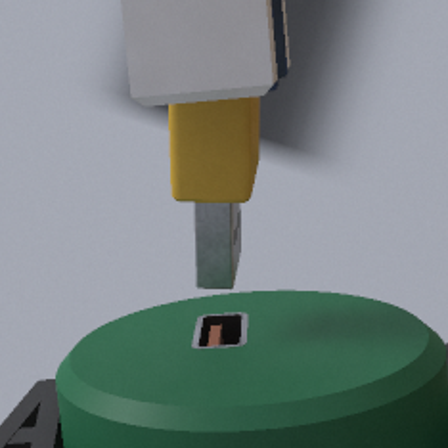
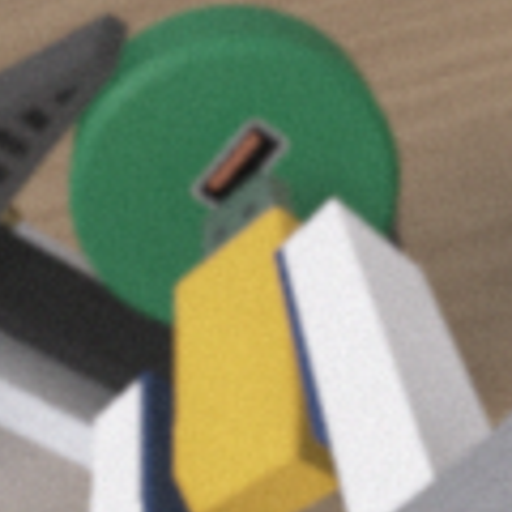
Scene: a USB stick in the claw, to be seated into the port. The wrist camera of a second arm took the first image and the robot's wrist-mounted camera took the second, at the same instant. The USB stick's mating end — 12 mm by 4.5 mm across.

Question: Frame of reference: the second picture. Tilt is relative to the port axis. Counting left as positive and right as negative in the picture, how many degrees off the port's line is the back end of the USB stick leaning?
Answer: 5°
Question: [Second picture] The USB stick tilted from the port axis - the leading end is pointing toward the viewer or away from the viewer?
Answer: toward
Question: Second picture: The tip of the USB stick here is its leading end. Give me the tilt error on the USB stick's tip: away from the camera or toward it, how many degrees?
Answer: Toward the camera, 10°
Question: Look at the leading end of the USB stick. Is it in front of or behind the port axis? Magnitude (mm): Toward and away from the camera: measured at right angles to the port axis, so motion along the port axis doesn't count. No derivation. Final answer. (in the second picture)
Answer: behind, 1.0 mm
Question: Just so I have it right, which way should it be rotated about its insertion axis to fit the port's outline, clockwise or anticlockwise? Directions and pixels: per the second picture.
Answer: Anticlockwise
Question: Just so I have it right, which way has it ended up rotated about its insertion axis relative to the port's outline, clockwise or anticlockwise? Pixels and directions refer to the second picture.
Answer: Clockwise
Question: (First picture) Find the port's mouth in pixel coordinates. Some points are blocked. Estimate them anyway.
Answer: (220, 330)
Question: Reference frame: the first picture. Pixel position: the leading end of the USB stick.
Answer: (219, 269)
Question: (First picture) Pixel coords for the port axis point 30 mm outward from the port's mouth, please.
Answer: (198, 96)
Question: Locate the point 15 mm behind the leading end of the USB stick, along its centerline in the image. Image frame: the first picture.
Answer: (217, 155)
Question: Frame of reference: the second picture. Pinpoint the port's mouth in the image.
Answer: (239, 167)
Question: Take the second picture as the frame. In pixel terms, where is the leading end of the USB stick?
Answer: (245, 202)
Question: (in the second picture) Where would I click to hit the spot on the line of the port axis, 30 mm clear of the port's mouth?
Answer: (264, 286)
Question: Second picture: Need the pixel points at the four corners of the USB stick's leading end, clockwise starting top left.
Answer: (201, 220), (265, 165), (290, 184), (225, 237)
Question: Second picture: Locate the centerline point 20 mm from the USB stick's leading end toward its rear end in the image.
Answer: (253, 311)
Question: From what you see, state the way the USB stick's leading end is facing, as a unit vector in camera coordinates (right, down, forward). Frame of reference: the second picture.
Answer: [0.04, -0.53, 0.85]
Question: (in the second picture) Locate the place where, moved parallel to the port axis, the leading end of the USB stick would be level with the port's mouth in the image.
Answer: (239, 174)
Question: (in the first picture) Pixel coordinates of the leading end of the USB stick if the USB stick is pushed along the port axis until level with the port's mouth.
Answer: (225, 331)
